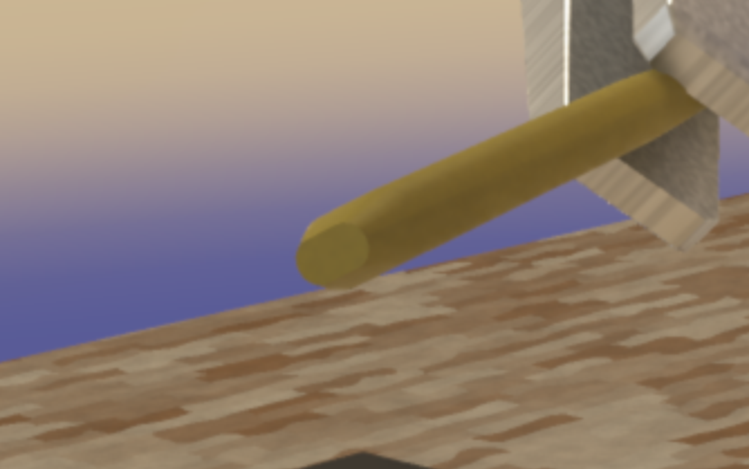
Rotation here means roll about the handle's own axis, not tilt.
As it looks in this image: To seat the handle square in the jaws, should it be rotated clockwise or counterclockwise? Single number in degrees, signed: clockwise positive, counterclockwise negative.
-17.6

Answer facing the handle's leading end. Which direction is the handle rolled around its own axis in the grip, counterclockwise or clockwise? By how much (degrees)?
17.6 degrees clockwise

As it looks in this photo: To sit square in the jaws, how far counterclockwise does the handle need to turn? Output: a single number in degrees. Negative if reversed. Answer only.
17.6
